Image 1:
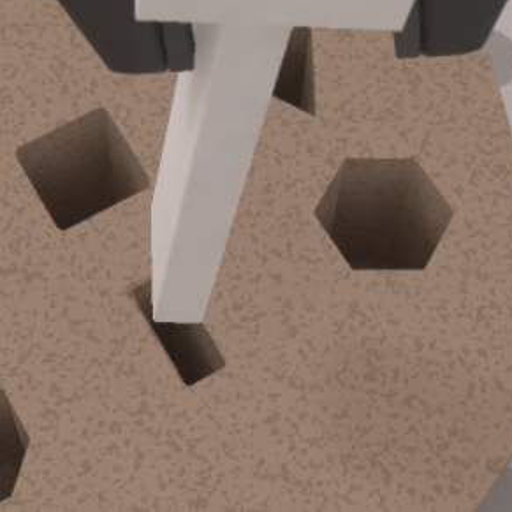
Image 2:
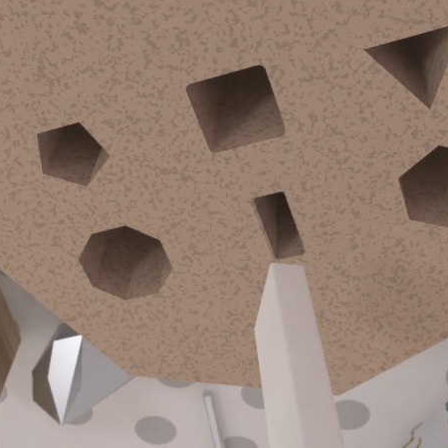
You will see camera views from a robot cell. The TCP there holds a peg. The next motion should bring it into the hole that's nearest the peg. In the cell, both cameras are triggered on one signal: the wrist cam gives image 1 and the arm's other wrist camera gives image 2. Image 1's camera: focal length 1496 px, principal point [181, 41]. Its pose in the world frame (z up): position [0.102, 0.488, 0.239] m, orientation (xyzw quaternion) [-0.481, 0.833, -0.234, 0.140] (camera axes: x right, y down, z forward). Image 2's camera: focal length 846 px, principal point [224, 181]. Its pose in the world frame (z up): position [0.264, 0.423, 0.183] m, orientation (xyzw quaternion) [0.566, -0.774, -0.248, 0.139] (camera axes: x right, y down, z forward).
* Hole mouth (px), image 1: [177, 325]
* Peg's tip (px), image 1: [176, 262]
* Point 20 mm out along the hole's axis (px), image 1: [176, 268]
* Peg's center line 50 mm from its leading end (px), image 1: [232, 38]
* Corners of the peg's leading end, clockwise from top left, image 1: [150, 205], [198, 206], [203, 322], [152, 321]
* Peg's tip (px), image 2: [278, 299]
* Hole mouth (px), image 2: [279, 228]
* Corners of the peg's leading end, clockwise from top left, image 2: [270, 262], [304, 265], [286, 333], [253, 330]
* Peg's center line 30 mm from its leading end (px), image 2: [301, 427]
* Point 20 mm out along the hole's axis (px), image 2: [278, 292]
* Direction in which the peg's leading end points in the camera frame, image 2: [-0.06, -0.53, 0.85]
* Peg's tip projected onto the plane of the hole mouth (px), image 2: [280, 228]
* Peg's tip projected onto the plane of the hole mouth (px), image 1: [178, 326]
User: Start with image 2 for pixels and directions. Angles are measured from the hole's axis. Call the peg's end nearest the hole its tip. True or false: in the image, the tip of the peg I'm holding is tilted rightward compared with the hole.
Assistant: False
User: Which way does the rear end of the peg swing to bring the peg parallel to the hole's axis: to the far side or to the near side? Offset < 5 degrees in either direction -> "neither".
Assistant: neither
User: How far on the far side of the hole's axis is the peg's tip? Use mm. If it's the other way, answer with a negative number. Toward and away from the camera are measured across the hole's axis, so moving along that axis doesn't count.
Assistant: 0.0
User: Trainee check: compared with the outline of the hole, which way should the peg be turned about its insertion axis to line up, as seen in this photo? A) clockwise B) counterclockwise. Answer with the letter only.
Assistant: B
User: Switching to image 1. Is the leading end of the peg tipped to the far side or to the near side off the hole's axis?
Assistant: Near side
